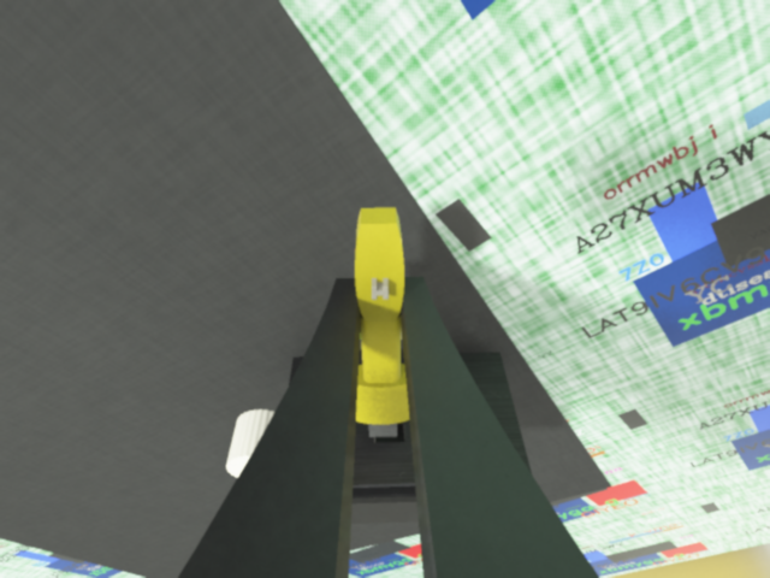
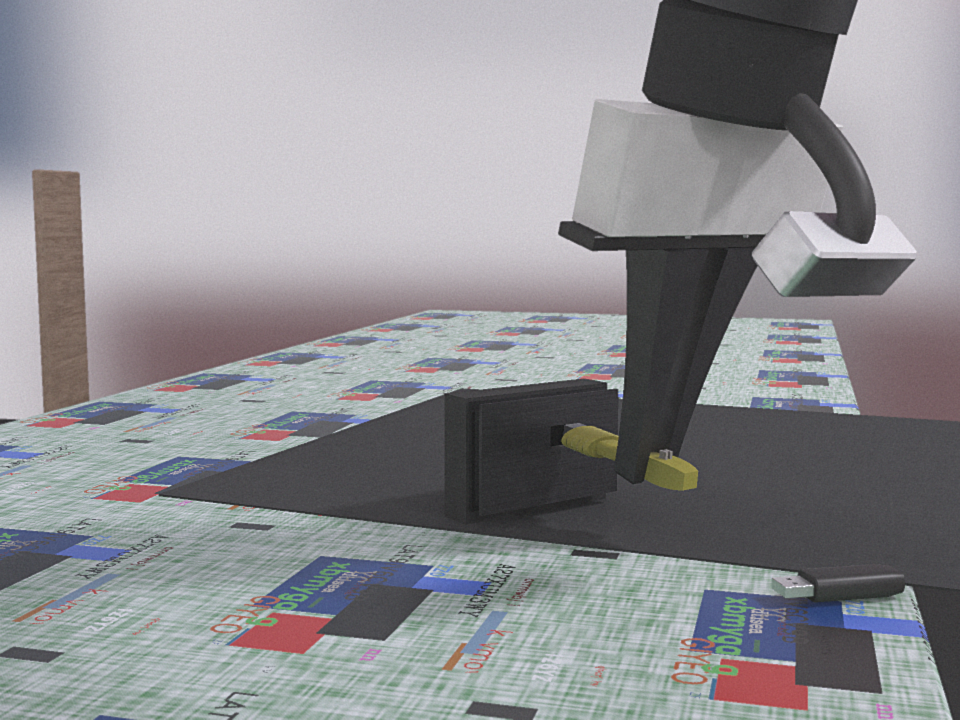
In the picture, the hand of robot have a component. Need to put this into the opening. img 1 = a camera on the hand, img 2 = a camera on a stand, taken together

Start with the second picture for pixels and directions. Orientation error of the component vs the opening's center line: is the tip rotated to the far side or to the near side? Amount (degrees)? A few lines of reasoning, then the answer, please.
If it were straight, the component would be seen about 41° from end-on
It's seen about 43° from end-on
Its rear end leans 43 - 41 = 2° to the far side, so its tip points to the near side
Answer: 2° to the near side
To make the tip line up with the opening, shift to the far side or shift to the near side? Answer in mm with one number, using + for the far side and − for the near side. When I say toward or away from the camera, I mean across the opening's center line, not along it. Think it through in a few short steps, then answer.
The second picture: tip at (570, 432), opening at (559, 435)
The first picture: tip at (382, 425), opening at (389, 428)
Let g be the gap along the axis, d the offset away from the second picture's camera, and s the offset downward in the second picture
s ≈ -2.8 mm
In the second picture it looks 5.0 mm out along the axis: 0.65 g + 0.76 d = 5.0
In the first picture it looks -2.2 mm across the axis (right is positive): -0.96 d + 0.27 s = -2.2
Solving: g = 5.9 mm, d = 1.5 mm
Answer: -1.5
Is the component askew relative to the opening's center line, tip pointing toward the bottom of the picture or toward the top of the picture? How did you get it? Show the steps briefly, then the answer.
Tip at (570, 432)
50 mm back along its center line: (640, 460)
If it were straight, that would be at (640, 450)
The difference has a component of 10.2 px toward the bottom of the picture
At about 2.2 px/mm, that's 10.2 / 2.2 = 4.6 mm
Its rear end leans asin(4.6 / 50) = 5° that way, so its tip points toward the top of the picture
Answer: Up
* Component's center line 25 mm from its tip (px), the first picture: (381, 377)
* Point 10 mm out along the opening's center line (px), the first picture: (389, 413)
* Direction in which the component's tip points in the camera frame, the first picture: [0.01, 0.79, 0.61]
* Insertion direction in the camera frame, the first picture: [0.00, 0.73, 0.69]
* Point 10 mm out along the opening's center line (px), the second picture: (572, 439)
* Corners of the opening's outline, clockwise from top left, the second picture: (551, 426), (567, 424), (567, 445), (550, 447)
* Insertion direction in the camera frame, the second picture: [-0.58, -0.11, 0.81]
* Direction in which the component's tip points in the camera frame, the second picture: [-0.57, -0.20, 0.79]
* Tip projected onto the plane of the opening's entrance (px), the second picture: (562, 431)
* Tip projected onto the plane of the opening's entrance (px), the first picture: (383, 434)
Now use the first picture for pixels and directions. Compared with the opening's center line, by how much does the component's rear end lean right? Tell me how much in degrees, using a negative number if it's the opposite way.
0
